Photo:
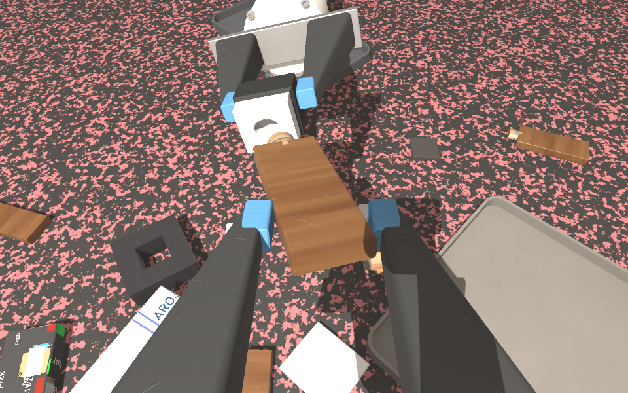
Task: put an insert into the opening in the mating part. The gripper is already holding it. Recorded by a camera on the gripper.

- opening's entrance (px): (266, 128)
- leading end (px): (280, 140)
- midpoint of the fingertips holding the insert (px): (320, 210)
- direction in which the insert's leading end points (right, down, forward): [-0.29, -0.57, 0.77]
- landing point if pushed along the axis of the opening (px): (283, 125)
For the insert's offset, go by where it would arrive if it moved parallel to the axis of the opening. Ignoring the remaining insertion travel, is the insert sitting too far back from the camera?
No.
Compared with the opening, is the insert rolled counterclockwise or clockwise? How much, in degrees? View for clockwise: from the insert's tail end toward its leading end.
12° clockwise
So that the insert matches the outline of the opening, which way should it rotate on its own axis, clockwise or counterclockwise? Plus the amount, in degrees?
12° counterclockwise
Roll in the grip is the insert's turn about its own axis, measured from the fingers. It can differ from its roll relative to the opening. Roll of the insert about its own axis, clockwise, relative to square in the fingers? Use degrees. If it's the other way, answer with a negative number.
0
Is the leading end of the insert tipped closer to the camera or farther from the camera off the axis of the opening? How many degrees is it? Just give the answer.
8° farther
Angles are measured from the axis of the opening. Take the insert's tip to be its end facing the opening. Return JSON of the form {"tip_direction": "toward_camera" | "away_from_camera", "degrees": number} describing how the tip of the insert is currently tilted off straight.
{"tip_direction": "away_from_camera", "degrees": 8}
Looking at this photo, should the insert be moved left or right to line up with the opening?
It should be moved left.
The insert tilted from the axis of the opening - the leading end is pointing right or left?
left
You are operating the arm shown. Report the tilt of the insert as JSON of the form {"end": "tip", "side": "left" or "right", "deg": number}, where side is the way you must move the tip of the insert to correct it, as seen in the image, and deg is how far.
{"end": "tip", "side": "right", "deg": 17}
